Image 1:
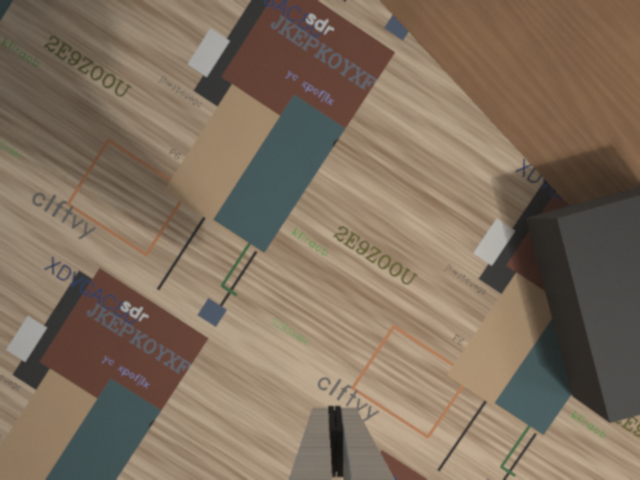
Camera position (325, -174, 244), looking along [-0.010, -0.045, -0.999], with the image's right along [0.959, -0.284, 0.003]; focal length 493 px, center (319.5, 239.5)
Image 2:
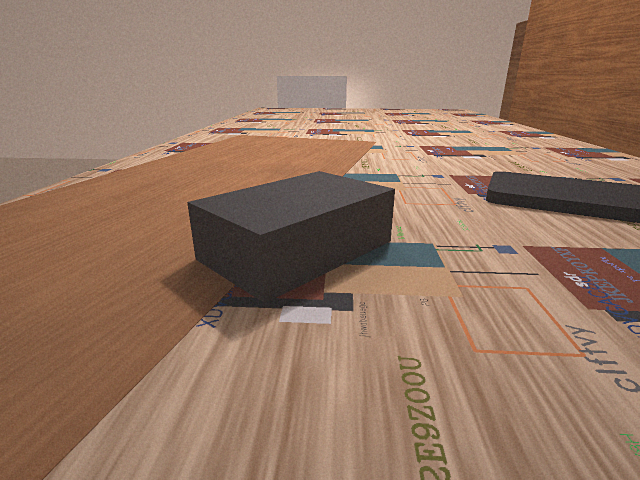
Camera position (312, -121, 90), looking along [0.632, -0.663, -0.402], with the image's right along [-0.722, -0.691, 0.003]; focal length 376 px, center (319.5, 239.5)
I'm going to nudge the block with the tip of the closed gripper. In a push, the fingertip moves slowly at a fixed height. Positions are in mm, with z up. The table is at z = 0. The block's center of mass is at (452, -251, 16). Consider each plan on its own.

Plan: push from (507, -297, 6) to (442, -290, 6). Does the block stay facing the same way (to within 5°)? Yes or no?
No

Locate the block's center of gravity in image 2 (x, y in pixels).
(297, 223)

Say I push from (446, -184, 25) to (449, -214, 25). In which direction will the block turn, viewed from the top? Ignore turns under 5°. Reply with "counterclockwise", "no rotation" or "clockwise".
no rotation

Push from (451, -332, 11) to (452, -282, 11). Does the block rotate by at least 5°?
No

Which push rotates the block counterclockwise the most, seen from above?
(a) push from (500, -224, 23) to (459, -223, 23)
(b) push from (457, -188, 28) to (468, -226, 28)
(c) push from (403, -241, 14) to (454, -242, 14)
(a)

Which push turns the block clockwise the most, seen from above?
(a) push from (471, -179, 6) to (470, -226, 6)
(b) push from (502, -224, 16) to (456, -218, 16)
(a)

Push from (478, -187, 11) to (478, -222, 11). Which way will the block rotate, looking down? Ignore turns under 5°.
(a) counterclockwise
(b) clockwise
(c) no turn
b

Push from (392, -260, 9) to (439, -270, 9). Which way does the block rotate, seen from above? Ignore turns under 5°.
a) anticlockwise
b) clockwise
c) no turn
a
